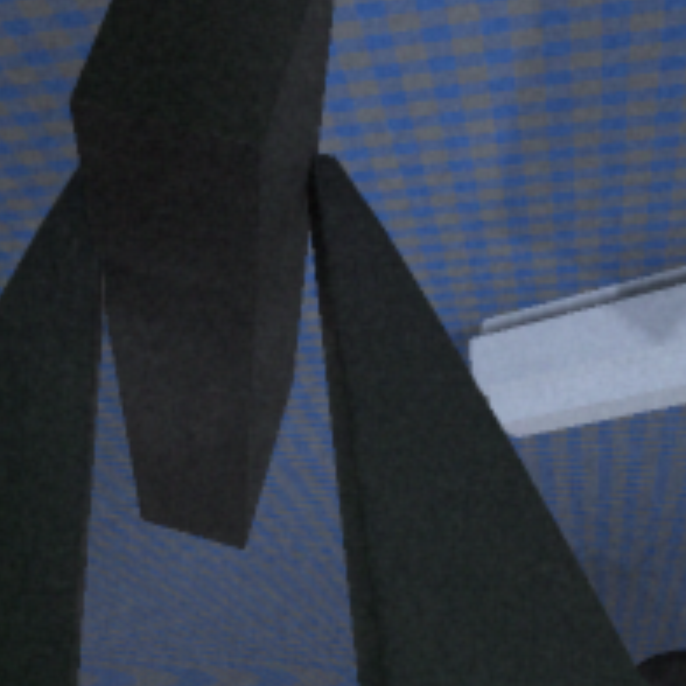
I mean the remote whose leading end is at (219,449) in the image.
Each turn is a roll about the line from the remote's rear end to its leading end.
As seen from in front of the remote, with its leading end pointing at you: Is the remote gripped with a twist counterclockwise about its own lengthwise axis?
Yes

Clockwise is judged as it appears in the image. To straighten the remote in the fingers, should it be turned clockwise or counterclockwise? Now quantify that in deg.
16 degrees counterclockwise

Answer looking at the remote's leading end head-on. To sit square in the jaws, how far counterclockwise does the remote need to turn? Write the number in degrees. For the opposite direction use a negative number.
-16

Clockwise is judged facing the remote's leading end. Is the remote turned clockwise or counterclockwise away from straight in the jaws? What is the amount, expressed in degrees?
16 degrees counterclockwise
